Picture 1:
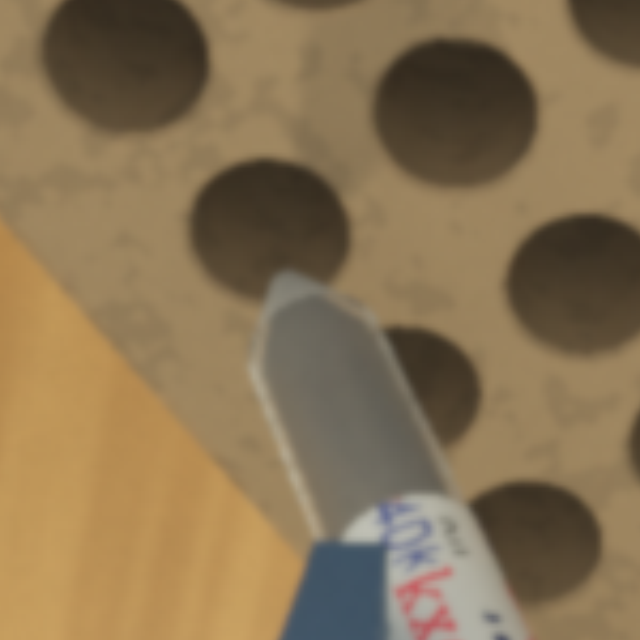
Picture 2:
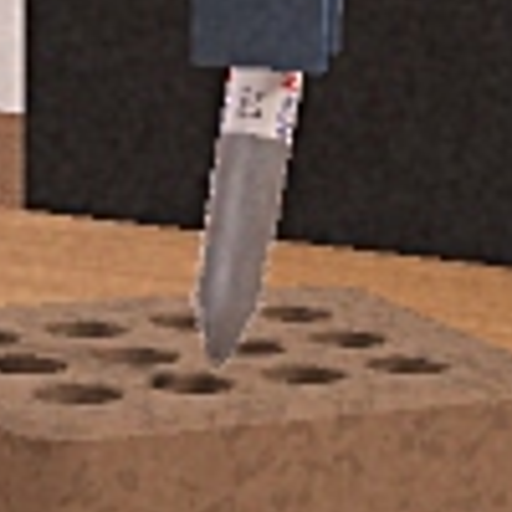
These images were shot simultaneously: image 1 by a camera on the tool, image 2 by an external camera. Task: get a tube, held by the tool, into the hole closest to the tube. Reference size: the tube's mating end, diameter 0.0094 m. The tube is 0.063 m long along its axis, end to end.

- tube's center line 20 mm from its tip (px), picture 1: (359, 449)
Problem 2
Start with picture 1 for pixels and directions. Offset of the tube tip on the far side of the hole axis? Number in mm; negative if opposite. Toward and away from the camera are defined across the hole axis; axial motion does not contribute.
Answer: 3
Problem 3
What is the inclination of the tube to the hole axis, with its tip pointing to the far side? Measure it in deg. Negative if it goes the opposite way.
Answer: -1
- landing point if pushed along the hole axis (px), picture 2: (215, 381)
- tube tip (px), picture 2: (216, 367)
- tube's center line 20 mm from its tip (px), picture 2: (241, 220)
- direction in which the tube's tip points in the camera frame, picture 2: [-0.17, 0.99, -0.03]
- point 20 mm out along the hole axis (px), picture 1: (233, 376)
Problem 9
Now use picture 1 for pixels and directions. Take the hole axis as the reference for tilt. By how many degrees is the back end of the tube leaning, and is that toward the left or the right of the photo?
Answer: 20°, toward the right.
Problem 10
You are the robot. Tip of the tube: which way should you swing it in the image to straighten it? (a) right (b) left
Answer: a
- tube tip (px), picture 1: (286, 284)
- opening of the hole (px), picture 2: (191, 382)
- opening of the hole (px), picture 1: (269, 234)
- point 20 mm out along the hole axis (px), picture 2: (195, 234)
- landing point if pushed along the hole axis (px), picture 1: (289, 272)
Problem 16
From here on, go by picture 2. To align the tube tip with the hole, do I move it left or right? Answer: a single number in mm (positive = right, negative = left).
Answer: -3
